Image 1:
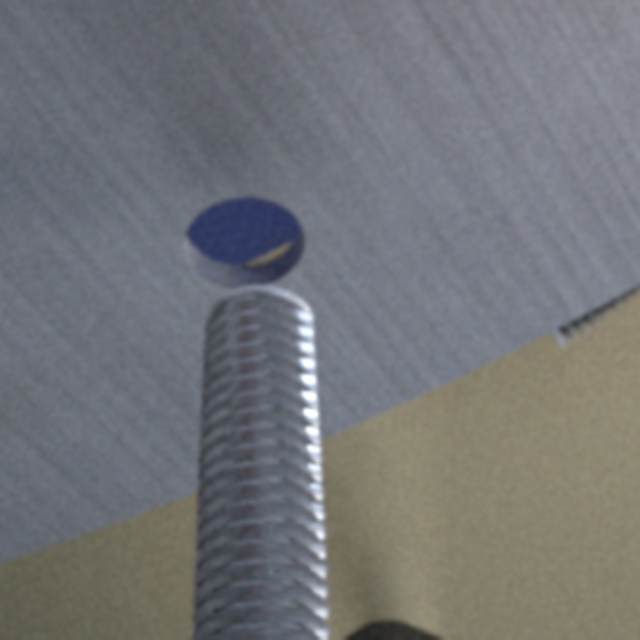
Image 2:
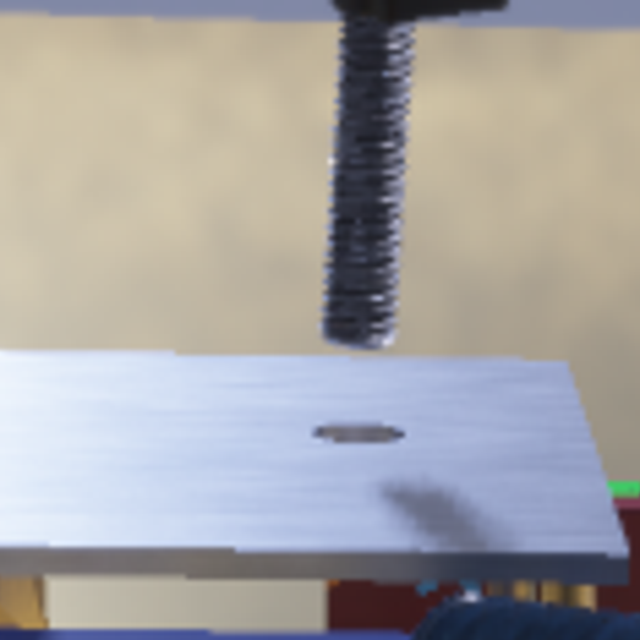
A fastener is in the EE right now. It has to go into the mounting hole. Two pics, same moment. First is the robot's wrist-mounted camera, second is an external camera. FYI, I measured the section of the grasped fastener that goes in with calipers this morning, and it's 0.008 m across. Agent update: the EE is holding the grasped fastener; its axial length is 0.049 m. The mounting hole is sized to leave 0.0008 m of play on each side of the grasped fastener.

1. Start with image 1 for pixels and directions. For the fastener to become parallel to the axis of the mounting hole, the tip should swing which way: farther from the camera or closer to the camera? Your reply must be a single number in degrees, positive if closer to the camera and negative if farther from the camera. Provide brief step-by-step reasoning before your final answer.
Tip at (259, 319)
20 mm back along its center line: (259, 549)
If it were straight, that would be at (279, 535)
The difference has a component of 13.4 px farther from the camera
At about 9.5 px/mm, that's 13.4 / 9.5 = 1.4 mm
Its rear end leans asin(1.4 / 20) = 4° that way, so its tip points closer to the camera
Final answer: -4
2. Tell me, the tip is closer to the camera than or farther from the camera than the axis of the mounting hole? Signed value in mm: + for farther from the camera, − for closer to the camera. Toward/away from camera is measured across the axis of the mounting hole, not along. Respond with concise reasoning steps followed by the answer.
Image 1: tip at (259, 319), mounting hole at (244, 244)
Image 2: tip at (357, 339), mounting hole at (358, 433)
Let g be the gap along the axis, d the offset away from image 1's camera, and s the offset to the right in image 1
s ≈ 0.6 mm
In image 1 it looks 5.6 mm out along the axis: 0.63 g + 0.77 d = 5.6
In image 2 it looks 9.6 mm out along the axis: 0.98 g - 0.09 d + 0.2 s = 9.6
Solving: g = 9.6 mm, d = -0.6 mm
Final answer: -0.6
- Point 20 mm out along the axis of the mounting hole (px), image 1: (260, 430)
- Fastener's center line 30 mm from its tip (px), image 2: (375, 54)
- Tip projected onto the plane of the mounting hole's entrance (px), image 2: (355, 431)
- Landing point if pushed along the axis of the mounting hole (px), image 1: (251, 237)
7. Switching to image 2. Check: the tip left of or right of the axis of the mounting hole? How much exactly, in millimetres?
Left, 0.3 mm
